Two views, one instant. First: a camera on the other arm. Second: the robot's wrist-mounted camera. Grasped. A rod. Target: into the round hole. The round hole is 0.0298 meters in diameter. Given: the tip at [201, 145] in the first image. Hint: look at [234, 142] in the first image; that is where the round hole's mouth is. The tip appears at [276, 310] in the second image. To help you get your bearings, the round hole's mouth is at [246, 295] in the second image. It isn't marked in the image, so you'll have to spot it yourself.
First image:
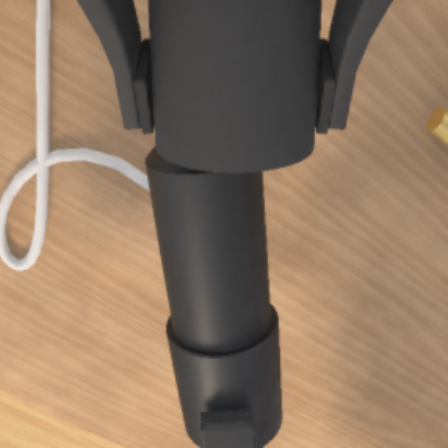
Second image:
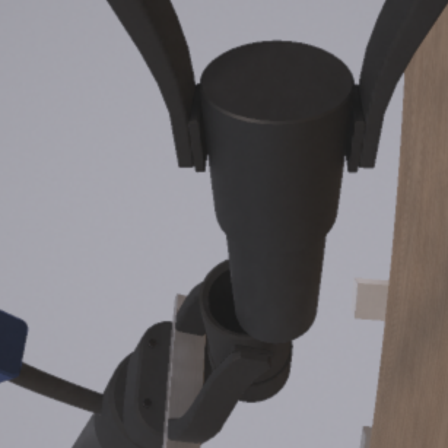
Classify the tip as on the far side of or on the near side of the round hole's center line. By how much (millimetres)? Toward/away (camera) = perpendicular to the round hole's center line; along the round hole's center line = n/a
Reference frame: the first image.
11.3 mm to the far side
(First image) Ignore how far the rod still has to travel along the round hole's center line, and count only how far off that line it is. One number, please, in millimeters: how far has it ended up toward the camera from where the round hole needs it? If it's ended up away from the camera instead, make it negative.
-11.3 mm
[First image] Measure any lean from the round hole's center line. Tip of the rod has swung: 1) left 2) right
1
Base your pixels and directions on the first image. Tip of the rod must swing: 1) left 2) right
2
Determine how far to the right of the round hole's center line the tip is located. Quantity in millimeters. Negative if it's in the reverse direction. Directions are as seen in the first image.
-7.9
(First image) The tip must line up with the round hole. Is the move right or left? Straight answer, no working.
Right
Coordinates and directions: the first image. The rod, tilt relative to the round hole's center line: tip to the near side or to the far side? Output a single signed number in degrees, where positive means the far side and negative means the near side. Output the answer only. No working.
1
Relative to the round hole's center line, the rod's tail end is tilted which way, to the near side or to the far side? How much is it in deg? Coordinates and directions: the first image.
1 degree to the near side
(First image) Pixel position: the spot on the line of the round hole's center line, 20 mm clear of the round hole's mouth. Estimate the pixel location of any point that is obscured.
[234, 219]
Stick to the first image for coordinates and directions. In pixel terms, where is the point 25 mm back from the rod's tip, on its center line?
[211, 232]
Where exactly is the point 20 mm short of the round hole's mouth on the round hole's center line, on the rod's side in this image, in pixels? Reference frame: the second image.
[244, 267]
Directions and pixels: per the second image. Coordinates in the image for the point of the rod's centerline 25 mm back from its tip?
[276, 269]
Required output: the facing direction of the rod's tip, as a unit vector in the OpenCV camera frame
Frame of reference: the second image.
[-0.02, 0.52, 0.85]
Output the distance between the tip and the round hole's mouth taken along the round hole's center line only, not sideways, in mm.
4.6
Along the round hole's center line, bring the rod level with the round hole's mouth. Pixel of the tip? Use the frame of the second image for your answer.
[276, 315]
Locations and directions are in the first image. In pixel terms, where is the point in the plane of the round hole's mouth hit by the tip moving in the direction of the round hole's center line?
[201, 127]
